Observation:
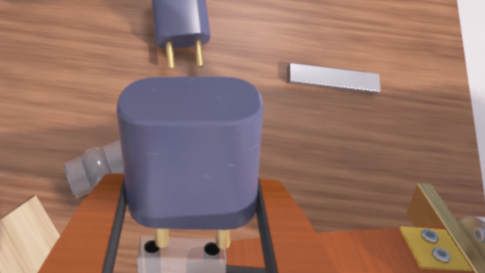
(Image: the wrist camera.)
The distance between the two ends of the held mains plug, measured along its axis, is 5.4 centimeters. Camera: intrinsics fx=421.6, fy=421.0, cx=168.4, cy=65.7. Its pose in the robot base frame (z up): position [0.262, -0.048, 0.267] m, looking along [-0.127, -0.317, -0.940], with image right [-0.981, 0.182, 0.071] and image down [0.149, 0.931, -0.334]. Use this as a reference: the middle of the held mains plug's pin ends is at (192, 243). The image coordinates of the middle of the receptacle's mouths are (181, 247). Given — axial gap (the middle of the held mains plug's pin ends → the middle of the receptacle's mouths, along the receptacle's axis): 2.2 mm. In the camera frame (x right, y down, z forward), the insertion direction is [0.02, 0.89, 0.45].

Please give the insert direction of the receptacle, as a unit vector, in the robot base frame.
[0.05, 0.69, -0.72]
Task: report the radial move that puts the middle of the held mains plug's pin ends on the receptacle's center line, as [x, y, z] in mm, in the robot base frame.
[3.2, -0.7, -0.5]
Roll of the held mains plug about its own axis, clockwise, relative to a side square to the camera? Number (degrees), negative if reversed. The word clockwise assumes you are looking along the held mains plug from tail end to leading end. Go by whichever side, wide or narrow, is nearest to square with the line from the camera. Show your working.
Across its leading end, its midline runs from (155, 242) to (229, 244)
Square to the camera, that would run from (155, 243) to (229, 243)
So it's rolled about 2° clockwise
Answer: 2
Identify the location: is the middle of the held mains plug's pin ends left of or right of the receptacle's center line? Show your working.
Leading end at (192, 243), receptacle at (181, 247)
Gap along the axis ≈ 2.2 mm
Pushed straight in, it lands at (192, 248)
Its miss has a component of 10.6 px right
Scale that way ≈ 3.17 px/mm
Offset = 10.6 / 3.17 = 3.3 mm
Answer: Right
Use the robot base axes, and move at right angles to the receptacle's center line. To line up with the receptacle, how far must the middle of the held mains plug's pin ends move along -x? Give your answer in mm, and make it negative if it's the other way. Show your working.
Move right ≈ -3.3 mm, along [-0.98, 0.19, 0.11]
Move farther from the camera ≈ 0.1 mm, along [-0.21, -0.70, -0.69]
x: -3.3 × -0.98 + 0.1 × -0.21 = 3.2 mm
Answer: -3.2
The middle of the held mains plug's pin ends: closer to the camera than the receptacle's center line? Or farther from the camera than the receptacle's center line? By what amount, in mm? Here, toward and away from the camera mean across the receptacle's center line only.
0.1 mm closer
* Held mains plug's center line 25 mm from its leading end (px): (191, 183)
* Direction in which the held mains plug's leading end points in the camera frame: [0.04, 0.89, 0.46]
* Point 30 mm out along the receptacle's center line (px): (180, 174)
